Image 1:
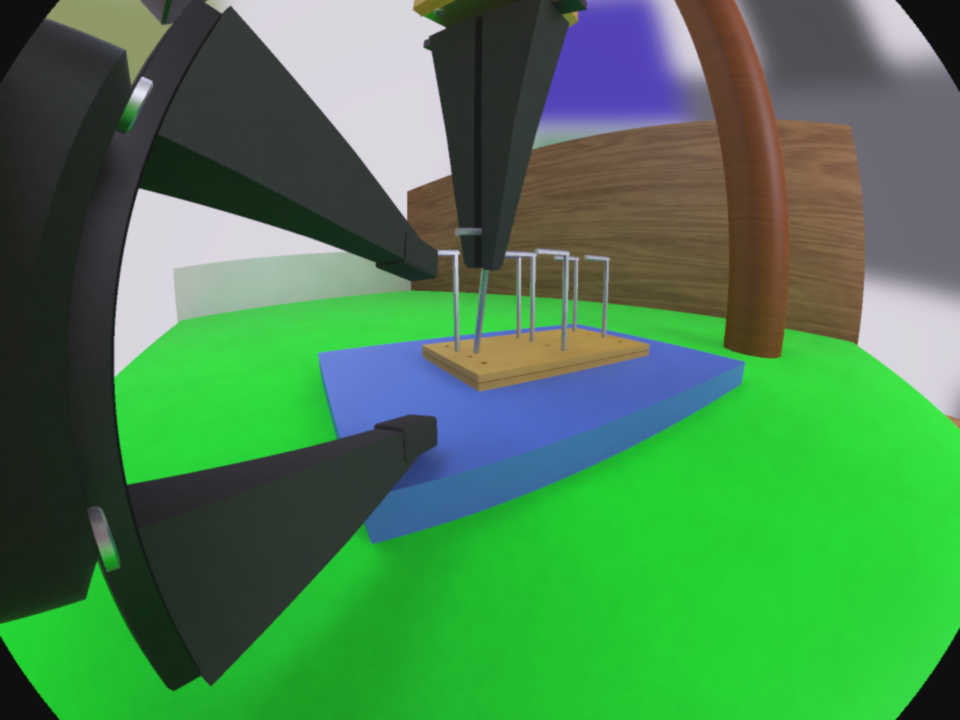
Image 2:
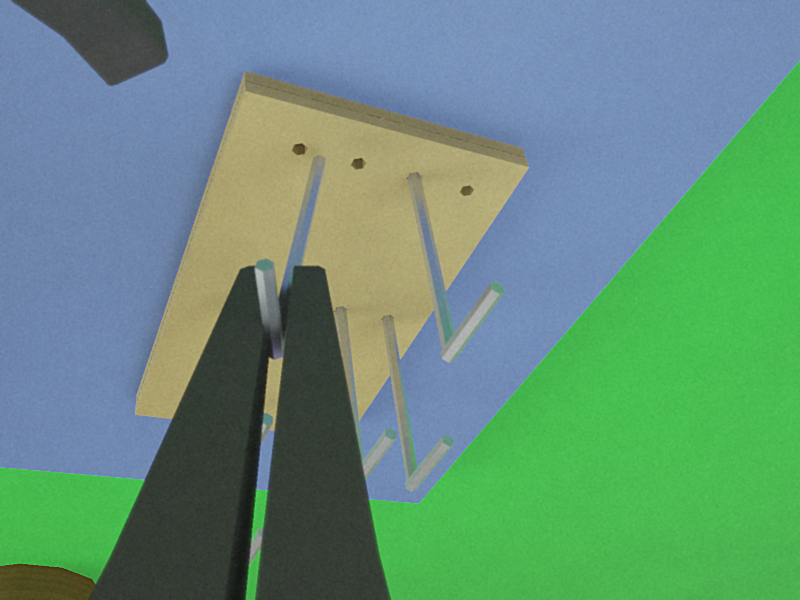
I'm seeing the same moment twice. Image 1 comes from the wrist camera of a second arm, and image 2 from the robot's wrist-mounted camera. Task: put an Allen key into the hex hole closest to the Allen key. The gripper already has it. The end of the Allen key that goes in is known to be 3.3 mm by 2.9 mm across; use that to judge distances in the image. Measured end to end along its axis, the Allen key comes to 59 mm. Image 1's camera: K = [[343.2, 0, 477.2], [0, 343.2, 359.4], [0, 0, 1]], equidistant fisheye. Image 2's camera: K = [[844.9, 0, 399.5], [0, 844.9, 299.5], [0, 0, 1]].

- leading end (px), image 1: (476, 352)
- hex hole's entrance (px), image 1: (483, 362)
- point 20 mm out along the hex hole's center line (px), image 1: (483, 321)
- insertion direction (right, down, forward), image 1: [0.01, 0.97, 0.25]
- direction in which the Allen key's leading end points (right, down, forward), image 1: [-0.10, 0.90, 0.43]
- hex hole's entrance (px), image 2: (299, 149)
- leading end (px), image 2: (319, 159)
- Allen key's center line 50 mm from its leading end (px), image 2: (282, 316)
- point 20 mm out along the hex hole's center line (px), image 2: (304, 208)
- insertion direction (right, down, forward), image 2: [-0.13, -0.75, 0.65]
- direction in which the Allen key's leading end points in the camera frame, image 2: [0.07, -0.70, 0.71]
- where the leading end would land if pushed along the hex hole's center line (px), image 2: (318, 147)
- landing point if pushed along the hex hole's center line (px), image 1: (476, 361)
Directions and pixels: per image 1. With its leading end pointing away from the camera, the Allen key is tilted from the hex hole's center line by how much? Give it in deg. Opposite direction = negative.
11
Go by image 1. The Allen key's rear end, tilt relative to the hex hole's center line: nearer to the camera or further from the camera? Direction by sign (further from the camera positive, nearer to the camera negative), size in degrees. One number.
-11
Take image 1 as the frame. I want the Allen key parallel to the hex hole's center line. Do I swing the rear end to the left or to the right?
left
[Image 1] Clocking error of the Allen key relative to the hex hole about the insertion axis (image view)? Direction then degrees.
CCW 22 deg
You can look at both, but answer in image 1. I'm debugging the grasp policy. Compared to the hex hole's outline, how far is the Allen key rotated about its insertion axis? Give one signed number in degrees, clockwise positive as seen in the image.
-22°
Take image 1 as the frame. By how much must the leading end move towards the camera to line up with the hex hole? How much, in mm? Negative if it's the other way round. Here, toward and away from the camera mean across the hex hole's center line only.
2.7
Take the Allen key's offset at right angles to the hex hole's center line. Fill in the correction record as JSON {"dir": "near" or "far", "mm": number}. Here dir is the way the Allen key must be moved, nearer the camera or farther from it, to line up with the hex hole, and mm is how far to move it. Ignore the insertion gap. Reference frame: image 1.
{"dir": "near", "mm": 2.7}
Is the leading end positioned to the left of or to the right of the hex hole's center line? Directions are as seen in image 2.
right
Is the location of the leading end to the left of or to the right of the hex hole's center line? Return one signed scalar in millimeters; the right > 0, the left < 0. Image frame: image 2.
4.4
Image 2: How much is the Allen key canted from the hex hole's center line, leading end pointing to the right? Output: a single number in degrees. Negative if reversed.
12
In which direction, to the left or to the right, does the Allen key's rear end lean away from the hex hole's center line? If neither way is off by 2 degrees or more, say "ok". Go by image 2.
left
